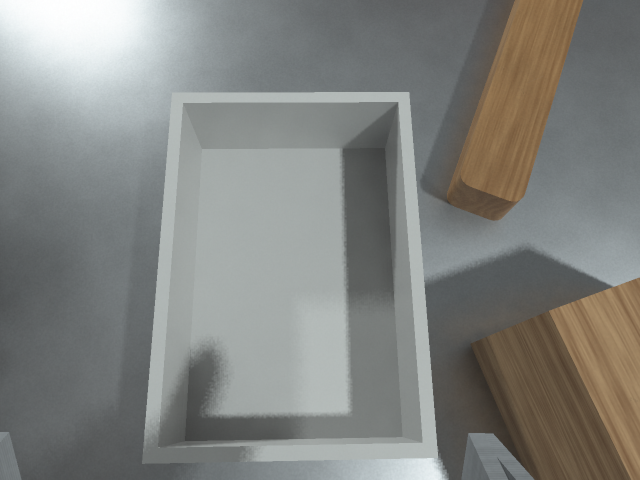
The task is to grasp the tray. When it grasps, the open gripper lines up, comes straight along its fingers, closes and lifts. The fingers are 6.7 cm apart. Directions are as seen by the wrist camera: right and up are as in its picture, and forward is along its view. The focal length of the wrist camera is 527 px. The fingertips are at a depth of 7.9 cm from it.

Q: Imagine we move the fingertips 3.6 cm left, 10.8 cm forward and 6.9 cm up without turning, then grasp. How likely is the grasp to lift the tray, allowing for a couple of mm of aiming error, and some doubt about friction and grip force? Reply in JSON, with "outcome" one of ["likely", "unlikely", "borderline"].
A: {"outcome": "likely"}
